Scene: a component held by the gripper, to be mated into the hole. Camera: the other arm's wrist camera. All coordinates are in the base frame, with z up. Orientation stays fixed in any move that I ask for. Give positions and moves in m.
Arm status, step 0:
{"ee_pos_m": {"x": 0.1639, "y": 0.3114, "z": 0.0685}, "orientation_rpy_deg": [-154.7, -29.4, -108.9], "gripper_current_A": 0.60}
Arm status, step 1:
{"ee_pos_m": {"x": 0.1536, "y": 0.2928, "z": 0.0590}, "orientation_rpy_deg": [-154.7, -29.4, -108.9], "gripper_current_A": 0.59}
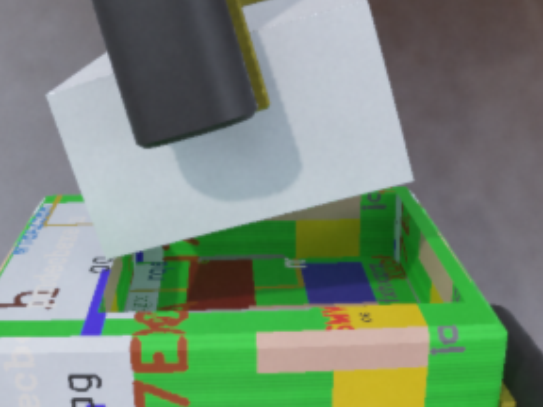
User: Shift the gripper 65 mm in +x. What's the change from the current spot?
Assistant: {"x": 0.0650, "y": 0.0000, "z": 0.0000}
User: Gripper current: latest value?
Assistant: 0.59 A
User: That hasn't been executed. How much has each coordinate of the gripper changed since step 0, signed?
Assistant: {"x": -0.0103, "y": -0.0186, "z": -0.0095}
